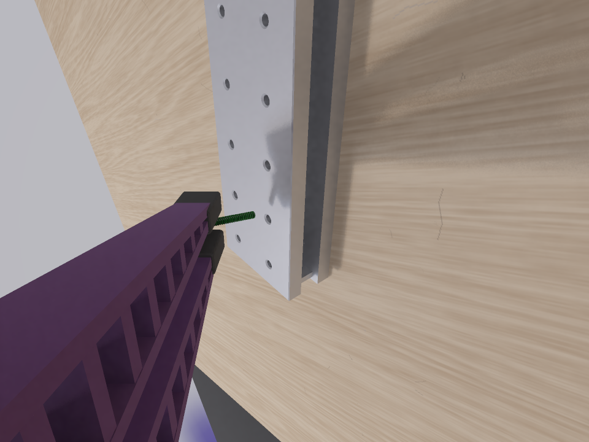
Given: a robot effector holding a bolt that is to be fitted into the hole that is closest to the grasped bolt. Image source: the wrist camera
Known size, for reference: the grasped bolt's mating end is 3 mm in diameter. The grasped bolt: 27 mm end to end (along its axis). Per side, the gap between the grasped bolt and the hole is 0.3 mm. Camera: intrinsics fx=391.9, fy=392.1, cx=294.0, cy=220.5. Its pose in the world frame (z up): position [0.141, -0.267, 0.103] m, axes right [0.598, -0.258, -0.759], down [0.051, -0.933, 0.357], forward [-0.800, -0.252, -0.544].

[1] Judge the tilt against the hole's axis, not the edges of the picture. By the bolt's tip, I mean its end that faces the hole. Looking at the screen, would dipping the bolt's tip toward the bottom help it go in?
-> No
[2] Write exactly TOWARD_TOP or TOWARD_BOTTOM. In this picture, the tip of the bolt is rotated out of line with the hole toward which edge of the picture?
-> TOWARD_BOTTOM
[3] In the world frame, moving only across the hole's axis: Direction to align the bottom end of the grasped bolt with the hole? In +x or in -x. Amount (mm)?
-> 2 mm -x
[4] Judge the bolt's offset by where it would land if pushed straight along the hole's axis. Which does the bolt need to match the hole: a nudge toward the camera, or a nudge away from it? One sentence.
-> It needs a nudge away from the camera.
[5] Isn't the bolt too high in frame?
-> Yes
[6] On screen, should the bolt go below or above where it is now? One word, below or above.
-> below
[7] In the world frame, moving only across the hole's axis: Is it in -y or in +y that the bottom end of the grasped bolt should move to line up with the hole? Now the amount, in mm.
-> 5 mm -y
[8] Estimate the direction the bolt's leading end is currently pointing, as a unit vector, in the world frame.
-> [-0.04, -0.19, -0.98]
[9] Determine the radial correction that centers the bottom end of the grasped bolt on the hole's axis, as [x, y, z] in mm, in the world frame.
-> [-2.5, -4.7, 0.0]
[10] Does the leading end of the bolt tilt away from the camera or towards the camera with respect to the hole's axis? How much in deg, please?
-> 5° away
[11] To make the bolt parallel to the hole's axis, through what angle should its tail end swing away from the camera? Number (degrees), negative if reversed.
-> 5
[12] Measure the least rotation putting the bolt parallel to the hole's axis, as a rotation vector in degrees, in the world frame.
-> [11, -2, 0]
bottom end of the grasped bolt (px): (253, 214)
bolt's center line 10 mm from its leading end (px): (231, 218)
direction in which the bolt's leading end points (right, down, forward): [0.77, -0.17, 0.61]
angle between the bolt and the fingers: 51°
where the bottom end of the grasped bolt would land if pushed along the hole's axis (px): (267, 208)
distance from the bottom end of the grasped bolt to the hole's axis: 5 mm
